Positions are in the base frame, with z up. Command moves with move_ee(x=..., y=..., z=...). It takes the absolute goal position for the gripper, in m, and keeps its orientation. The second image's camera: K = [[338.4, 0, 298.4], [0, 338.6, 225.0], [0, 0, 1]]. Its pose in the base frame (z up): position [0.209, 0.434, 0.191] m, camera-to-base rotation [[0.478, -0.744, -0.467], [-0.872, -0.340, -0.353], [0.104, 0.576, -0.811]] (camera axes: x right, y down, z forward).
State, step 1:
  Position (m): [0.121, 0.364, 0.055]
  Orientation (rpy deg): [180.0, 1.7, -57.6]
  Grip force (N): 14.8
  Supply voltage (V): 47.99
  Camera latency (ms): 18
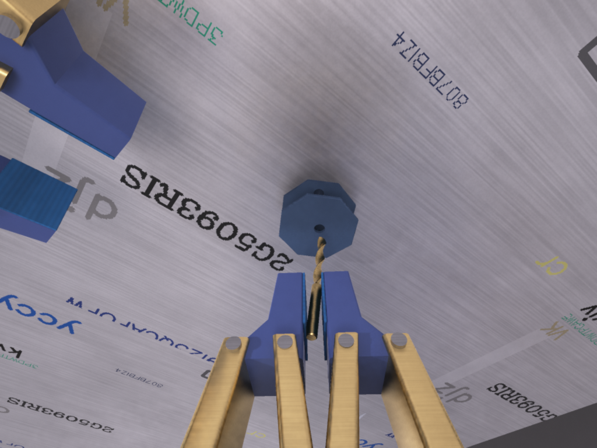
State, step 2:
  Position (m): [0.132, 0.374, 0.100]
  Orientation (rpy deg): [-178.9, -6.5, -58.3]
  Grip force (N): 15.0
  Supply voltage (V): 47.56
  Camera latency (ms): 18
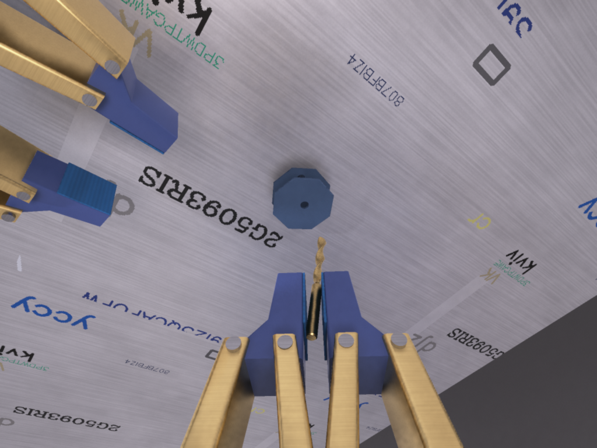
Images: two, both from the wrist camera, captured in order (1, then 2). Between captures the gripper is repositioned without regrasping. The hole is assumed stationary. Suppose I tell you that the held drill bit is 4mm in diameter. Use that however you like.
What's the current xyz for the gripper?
[0.132, 0.374, 0.100]
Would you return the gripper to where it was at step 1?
move_ee(x=0.121, y=0.364, z=0.055)
